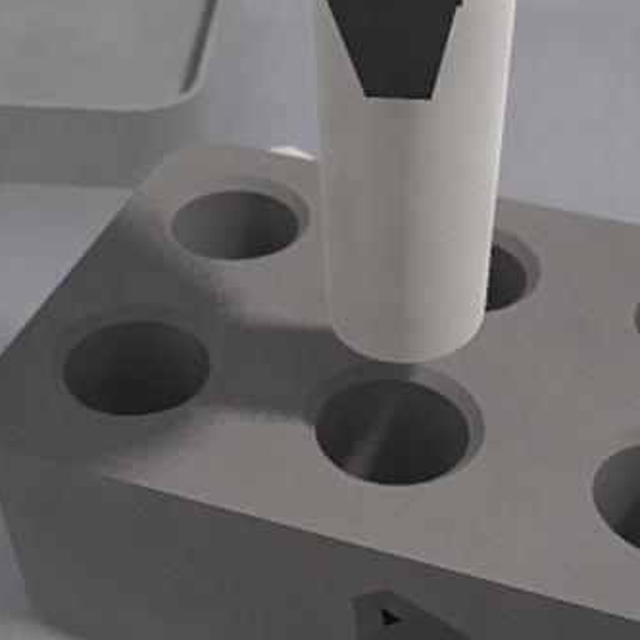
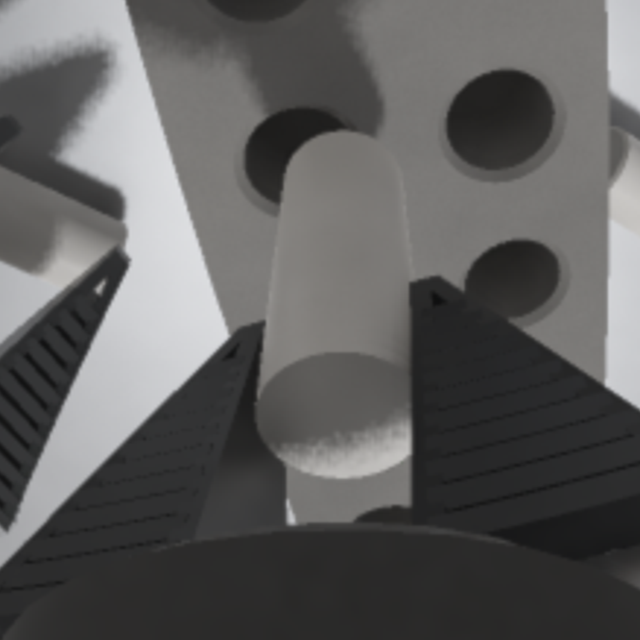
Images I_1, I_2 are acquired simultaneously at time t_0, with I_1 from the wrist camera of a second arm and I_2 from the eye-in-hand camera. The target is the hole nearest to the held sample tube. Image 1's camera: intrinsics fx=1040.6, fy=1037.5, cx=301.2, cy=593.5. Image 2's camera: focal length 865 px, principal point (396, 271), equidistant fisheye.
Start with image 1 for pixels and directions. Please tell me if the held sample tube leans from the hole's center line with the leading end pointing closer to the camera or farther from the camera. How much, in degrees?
Farther, 4.3°

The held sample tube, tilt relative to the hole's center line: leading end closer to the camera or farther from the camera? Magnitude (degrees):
Farther, 4.3°

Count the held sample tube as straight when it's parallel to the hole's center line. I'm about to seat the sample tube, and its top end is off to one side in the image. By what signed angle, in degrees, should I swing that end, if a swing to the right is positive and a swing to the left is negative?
4.1°

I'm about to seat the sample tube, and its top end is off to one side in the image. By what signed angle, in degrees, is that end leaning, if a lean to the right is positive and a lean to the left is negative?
-4.1°

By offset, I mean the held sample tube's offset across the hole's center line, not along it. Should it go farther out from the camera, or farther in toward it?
Farther in toward the camera, 8.0 mm.

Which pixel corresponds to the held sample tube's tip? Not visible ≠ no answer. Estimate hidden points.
(405, 313)

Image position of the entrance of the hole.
(393, 420)

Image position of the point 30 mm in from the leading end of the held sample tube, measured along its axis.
(409, 119)

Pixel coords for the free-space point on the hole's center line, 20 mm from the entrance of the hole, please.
(405, 309)

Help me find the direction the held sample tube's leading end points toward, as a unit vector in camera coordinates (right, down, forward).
[0.07, 0.56, 0.83]

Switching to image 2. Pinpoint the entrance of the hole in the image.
(300, 163)

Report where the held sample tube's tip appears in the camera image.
(343, 182)

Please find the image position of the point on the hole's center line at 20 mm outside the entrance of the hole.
(306, 216)

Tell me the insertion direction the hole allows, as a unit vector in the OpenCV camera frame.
[-0.14, -0.58, 0.80]

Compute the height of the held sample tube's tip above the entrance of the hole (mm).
13.4 mm

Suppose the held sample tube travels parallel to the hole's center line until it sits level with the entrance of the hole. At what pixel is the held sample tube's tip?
(337, 149)

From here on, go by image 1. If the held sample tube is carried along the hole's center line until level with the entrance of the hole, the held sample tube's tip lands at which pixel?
(397, 385)

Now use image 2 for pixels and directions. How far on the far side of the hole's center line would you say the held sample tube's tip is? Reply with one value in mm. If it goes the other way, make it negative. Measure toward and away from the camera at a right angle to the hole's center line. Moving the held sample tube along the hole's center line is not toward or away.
-2.1

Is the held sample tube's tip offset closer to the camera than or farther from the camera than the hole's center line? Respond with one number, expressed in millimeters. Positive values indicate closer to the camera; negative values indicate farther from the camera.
2.1
